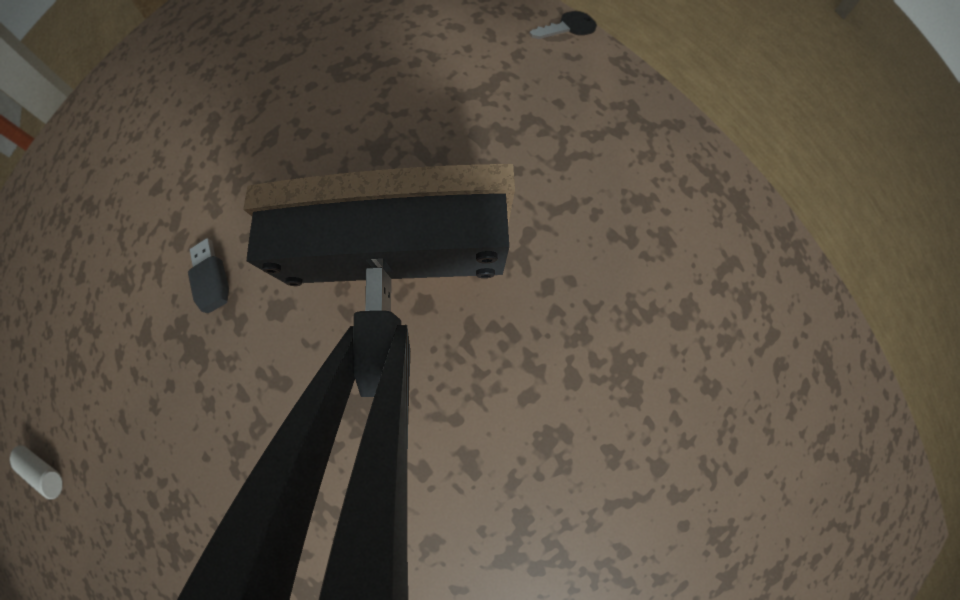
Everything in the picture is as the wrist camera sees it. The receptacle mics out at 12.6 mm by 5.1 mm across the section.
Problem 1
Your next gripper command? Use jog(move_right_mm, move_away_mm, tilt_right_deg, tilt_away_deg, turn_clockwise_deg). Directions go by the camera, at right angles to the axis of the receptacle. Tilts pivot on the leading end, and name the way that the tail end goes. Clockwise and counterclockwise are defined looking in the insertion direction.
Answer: jog(0.0, 0.0, 0, 0, 0)
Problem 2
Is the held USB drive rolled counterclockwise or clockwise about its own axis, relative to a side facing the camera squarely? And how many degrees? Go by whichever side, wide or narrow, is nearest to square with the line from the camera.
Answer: 14 deg counterclockwise
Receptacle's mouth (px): (379, 265)
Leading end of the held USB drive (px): (379, 273)
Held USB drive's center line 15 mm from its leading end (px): (378, 327)
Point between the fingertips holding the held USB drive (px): (381, 336)
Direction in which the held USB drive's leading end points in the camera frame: [-0.04, -0.98, 0.20]
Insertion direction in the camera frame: [-0.04, -0.98, 0.21]
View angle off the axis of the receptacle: 73 deg
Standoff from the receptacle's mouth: 2.2 mm
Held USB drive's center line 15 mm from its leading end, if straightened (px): (378, 327)
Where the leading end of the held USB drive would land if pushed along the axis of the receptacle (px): (379, 265)
